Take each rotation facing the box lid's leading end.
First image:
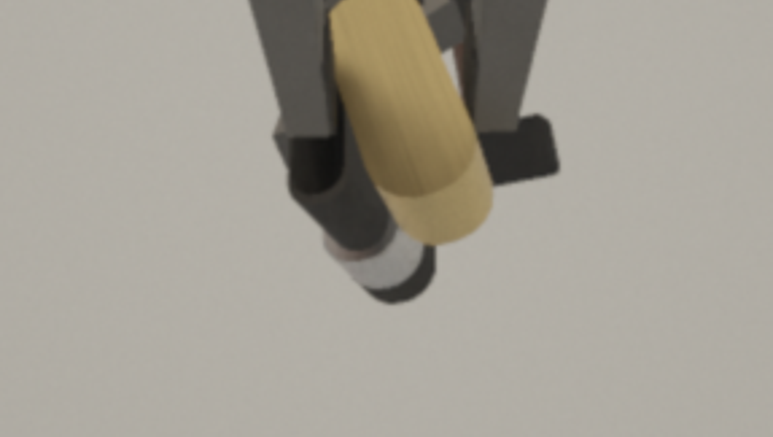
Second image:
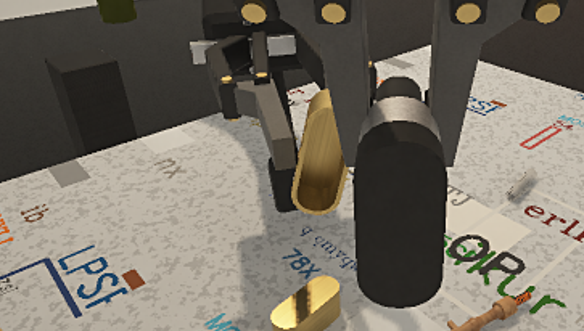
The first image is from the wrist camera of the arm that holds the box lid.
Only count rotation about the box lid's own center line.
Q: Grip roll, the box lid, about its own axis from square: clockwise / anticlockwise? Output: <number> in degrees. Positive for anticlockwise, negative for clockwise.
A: -16

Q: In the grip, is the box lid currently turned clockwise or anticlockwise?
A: Clockwise
